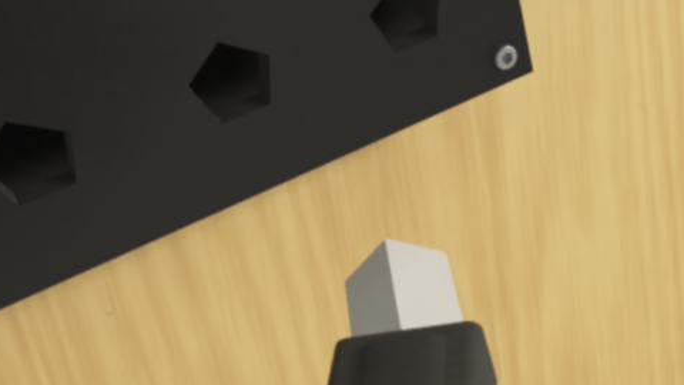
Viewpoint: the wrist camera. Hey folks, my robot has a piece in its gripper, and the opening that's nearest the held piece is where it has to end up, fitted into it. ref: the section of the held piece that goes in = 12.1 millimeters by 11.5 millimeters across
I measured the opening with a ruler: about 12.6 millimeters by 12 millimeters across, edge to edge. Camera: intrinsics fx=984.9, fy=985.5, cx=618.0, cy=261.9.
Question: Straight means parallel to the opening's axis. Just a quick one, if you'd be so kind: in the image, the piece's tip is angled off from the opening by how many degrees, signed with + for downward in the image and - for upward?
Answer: -4°

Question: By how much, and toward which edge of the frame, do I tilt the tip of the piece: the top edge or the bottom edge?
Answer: 4° toward the bottom edge

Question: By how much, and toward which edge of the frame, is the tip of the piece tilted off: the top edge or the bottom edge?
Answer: 4° toward the top edge

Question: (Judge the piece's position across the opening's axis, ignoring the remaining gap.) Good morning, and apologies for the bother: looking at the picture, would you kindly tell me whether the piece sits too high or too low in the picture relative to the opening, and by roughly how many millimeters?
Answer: Too low, by 7.0 mm

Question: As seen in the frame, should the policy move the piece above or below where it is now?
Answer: Above

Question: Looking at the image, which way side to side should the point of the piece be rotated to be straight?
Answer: Left

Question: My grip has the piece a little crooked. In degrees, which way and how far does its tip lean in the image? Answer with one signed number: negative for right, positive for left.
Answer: -20°

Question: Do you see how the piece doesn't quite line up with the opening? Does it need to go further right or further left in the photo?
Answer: It needs to go further left.

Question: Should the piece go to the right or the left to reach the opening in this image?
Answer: The left
